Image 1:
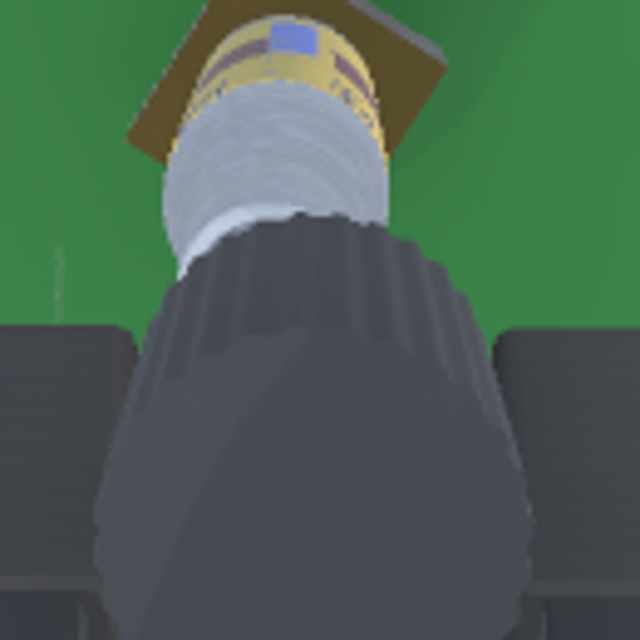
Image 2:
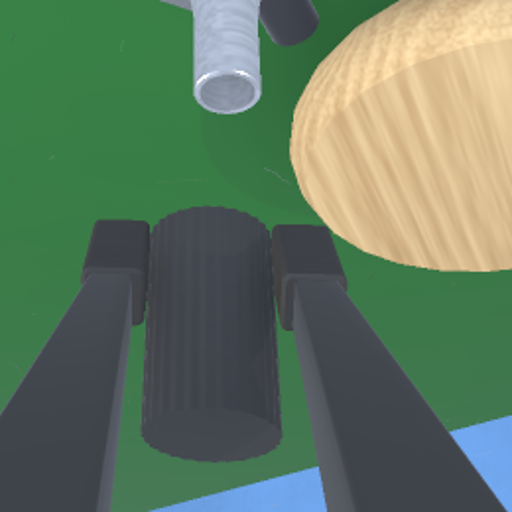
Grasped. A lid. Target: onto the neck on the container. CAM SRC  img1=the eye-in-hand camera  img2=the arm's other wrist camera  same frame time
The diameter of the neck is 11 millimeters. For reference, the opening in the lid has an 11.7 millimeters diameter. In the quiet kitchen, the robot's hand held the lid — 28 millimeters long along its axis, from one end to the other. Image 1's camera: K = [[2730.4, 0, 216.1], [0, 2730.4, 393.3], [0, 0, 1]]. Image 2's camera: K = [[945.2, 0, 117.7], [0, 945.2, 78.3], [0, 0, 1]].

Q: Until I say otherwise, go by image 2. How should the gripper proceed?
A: Shift the lid 3 mm right. Then push it straight on.
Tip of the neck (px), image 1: (266, 293)
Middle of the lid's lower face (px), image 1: (314, 385)
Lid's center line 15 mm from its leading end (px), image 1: (313, 459)
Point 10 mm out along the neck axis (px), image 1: (263, 326)
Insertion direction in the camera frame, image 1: [0.04, -0.22, 0.97]
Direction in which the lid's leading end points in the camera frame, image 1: [0.04, -0.22, 0.97]
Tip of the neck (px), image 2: (227, 93)
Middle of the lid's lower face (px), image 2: (210, 240)
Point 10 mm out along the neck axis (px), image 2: (228, 141)
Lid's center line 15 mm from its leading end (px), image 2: (210, 336)
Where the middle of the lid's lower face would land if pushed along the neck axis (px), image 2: (209, 95)
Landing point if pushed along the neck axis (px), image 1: (314, 284)
